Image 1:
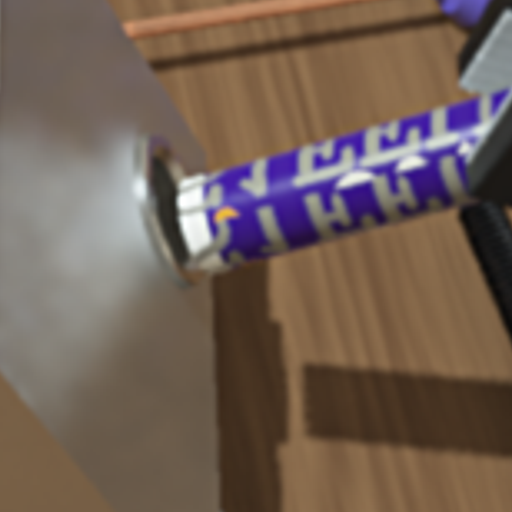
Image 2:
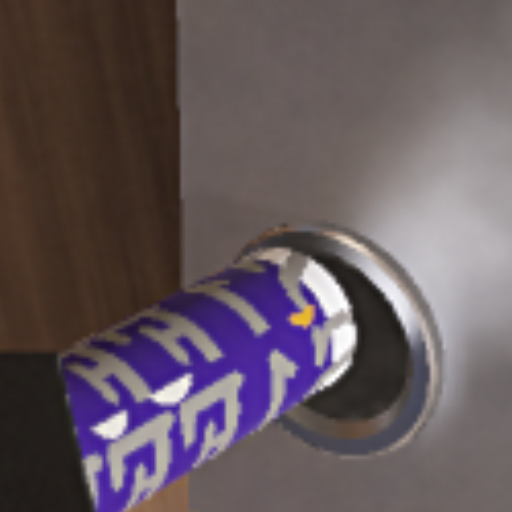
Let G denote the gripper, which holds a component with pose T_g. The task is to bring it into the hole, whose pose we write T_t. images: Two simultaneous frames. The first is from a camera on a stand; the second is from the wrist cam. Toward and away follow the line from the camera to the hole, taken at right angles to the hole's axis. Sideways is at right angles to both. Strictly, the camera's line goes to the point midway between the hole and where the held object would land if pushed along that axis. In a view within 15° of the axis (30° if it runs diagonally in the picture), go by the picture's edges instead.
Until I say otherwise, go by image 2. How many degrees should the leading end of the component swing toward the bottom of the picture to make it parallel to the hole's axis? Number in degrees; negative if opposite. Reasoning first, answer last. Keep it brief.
Leading end at (289, 318)
20 mm back along its center line: (161, 391)
If it were straight, that would be at (162, 394)
The difference has a component of 2.9 px toward the top of the picture
At about 11.4 px/mm, that's 2.9 / 11.4 = 0.3 mm
Its back end leans asin(0.3 / 20) = 1° that way, so its leading end points toward the bottom of the picture
Answer: -1
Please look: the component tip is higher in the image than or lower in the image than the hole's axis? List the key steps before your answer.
Leading end at (289, 318), hole at (321, 343)
Gap along the axis ≈ 2.4 mm
Pushed straight in, it lands at (303, 310)
Its miss has a component of 38.3 px toward the top of the picture
Scale that way ≈ 10.53 px/mm
Offset = 38.3 / 10.53 = 3.6 mm
Answer: higher
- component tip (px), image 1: (198, 227)
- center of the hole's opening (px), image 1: (177, 208)
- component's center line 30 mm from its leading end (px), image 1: (395, 172)
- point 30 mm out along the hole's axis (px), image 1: (372, 150)
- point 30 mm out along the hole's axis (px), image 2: (128, 464)
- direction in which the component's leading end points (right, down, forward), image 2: [0.72, -0.25, 0.65]
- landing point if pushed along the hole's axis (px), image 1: (182, 231)
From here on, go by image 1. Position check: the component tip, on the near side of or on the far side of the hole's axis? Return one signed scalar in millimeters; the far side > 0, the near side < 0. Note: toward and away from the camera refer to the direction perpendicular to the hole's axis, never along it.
-0.5
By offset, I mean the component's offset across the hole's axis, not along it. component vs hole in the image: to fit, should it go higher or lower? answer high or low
high
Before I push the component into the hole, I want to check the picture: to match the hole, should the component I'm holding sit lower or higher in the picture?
higher
